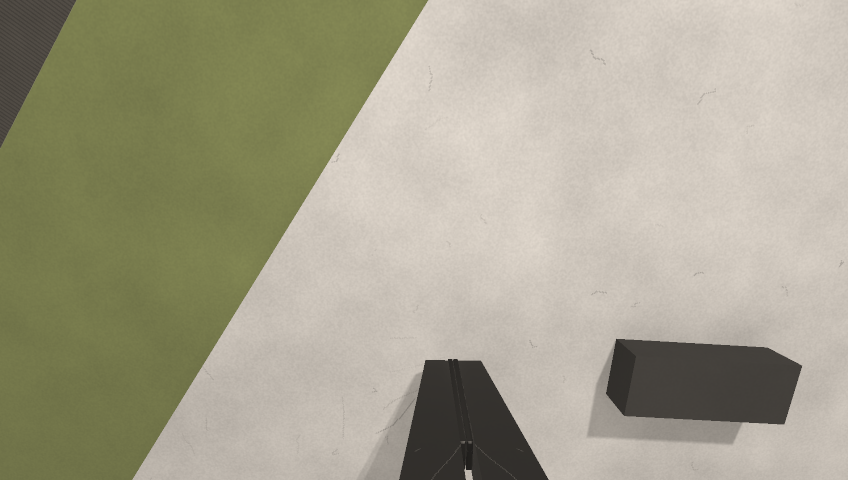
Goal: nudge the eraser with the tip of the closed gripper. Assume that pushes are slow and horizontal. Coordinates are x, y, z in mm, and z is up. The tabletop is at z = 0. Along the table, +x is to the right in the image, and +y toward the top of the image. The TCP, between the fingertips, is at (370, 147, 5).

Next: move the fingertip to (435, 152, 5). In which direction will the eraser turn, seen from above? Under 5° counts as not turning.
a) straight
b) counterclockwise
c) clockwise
c
